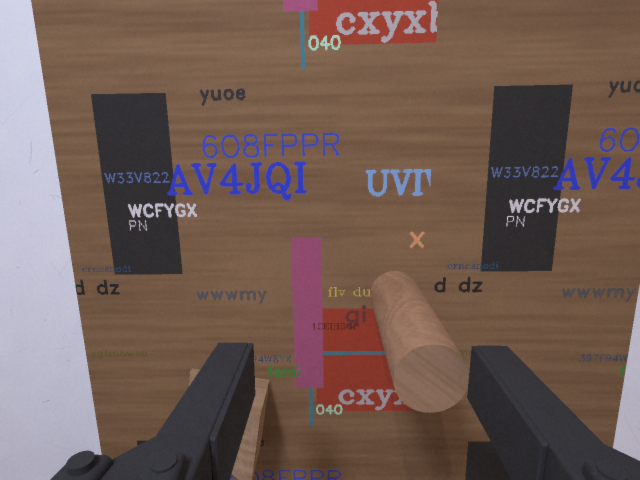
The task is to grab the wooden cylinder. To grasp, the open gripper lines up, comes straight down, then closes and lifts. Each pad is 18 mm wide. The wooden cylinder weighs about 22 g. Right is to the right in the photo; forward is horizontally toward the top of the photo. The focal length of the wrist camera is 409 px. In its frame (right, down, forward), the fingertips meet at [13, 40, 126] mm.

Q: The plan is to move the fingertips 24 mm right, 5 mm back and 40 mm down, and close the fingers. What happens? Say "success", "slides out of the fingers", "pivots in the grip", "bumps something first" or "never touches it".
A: success
